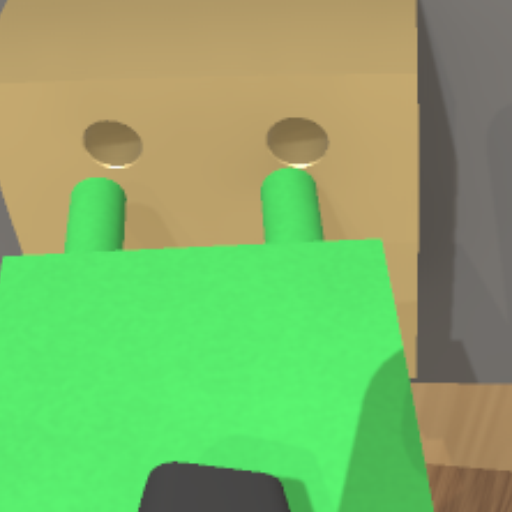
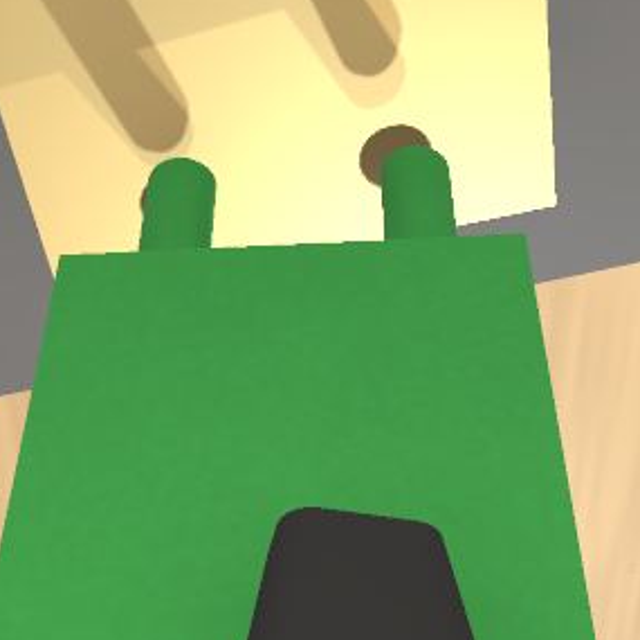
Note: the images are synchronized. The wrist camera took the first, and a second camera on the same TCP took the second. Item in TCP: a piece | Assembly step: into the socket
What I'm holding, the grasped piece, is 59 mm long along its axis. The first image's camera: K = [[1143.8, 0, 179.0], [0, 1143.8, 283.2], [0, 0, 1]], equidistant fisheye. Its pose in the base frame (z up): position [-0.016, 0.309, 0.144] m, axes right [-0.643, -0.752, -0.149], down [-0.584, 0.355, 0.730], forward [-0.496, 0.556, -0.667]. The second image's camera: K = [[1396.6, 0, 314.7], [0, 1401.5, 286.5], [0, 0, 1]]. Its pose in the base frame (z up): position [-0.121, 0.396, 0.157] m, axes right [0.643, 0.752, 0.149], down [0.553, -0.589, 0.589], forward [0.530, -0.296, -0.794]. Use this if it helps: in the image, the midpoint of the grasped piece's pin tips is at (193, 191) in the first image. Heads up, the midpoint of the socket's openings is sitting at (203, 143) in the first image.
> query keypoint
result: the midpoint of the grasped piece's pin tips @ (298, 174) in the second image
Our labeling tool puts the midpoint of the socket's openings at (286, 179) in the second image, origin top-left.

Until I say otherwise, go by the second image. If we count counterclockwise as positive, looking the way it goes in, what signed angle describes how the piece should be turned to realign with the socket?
4°

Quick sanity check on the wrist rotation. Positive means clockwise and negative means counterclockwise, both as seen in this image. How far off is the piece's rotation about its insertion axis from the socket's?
4°

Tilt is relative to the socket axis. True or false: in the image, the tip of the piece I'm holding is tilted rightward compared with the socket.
True

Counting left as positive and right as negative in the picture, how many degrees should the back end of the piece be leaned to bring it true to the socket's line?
-9°

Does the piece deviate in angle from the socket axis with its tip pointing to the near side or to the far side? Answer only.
near side

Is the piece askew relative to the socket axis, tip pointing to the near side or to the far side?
near side

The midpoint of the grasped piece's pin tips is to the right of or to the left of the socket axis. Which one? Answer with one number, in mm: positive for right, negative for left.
+1

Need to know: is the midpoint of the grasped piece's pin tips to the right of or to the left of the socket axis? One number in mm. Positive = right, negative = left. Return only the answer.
+1

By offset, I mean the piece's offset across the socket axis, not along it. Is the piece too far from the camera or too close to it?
Too close to the camera, by 3 mm.
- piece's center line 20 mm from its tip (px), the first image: (195, 333)
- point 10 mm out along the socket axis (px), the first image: (189, 212)
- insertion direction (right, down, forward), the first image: [0.15, -0.73, 0.67]
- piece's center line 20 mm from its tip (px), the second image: (295, 349)
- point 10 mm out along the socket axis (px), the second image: (303, 247)
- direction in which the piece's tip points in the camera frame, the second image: [0.00, -0.67, 0.74]
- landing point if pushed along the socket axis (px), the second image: (291, 149)
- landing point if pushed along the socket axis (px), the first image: (198, 164)
